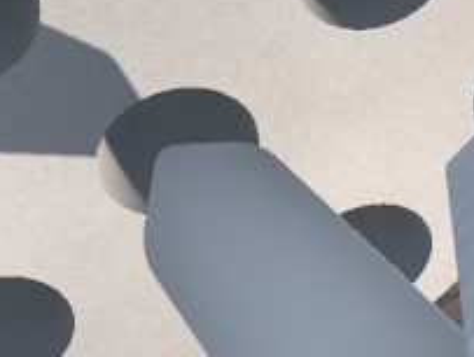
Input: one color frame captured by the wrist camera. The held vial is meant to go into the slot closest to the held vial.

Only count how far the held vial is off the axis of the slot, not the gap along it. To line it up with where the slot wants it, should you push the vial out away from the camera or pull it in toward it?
Push out
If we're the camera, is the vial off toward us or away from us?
toward us
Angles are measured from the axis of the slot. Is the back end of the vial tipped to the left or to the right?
right
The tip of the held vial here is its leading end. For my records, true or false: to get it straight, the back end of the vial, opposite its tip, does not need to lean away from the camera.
False
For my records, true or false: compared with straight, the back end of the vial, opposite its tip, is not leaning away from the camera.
True
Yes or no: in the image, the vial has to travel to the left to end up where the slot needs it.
No
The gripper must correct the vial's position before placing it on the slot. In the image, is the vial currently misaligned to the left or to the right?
To the left
